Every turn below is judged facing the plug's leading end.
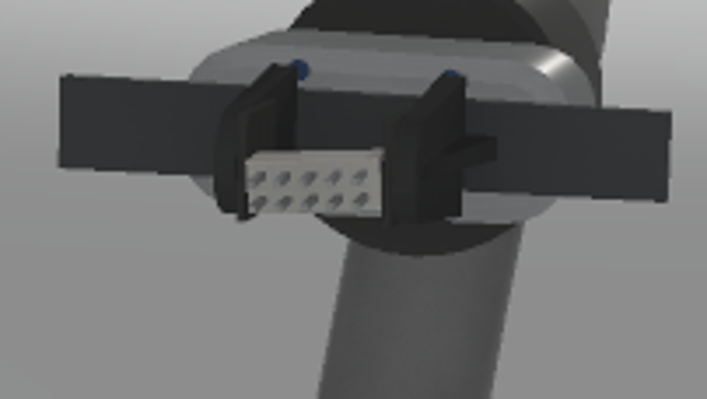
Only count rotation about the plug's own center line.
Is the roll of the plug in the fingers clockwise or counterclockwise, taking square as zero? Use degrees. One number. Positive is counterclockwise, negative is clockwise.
4

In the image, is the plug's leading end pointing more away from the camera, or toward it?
Toward
